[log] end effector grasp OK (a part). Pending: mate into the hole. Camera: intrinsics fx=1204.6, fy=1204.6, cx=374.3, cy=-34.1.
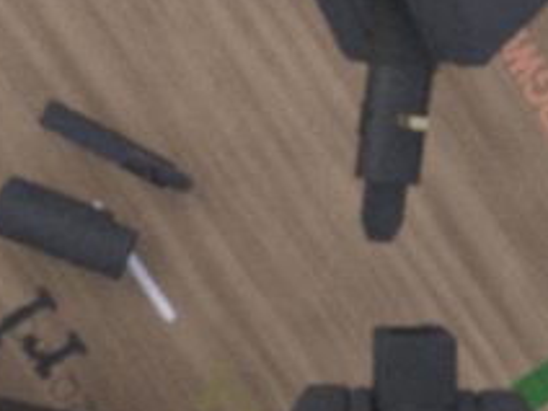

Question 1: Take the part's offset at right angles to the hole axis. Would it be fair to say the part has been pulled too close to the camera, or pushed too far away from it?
pulled

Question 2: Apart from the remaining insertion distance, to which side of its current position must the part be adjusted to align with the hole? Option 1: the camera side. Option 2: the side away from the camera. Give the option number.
2

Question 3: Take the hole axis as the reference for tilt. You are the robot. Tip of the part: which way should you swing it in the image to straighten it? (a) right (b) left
a

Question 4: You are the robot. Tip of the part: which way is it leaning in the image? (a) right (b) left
b

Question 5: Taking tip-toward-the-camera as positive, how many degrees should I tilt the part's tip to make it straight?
-5.2 degrees

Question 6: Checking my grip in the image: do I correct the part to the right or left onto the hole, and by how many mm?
Right, 4.4 mm
